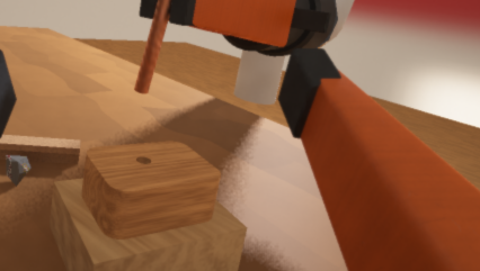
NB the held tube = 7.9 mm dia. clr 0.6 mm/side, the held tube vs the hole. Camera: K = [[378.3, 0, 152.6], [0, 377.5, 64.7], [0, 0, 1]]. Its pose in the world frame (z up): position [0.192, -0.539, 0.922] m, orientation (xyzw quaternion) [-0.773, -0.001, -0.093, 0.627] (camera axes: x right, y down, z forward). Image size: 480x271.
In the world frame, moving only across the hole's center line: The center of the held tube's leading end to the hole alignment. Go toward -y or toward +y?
+y
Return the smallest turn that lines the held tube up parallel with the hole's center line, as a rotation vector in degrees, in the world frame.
[-8, -6, 0]
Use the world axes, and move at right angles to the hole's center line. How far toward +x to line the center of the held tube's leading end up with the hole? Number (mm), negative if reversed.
8.5
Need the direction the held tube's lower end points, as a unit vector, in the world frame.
[-0.10, 0.13, -0.99]
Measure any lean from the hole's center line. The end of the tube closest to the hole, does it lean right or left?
It leans left.
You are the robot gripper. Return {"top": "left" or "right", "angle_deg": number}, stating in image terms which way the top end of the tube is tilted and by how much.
{"top": "right", "angle_deg": 6.7}
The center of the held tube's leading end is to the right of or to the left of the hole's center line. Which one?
left
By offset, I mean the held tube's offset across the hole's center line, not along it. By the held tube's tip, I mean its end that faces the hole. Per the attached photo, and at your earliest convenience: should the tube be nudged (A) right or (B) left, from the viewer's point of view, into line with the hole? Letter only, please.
A
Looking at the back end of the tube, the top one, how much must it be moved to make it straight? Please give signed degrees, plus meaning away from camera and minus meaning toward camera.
+6.8°
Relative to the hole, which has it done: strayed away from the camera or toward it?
toward
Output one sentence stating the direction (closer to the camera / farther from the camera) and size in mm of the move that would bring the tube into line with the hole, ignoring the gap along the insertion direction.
Move it 8.8 mm farther from the camera.
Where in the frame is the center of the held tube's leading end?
(141, 90)
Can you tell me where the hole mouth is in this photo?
(143, 160)
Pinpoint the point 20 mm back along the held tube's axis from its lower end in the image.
(150, 56)
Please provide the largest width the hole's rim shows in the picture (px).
15 px
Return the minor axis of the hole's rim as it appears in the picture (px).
7 px
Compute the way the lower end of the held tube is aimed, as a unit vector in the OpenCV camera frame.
[-0.26, 0.92, 0.31]
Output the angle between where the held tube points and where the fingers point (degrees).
91.3°
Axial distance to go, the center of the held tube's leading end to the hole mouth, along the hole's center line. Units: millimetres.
44.3 mm
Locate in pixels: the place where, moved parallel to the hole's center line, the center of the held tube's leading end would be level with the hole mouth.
(130, 165)
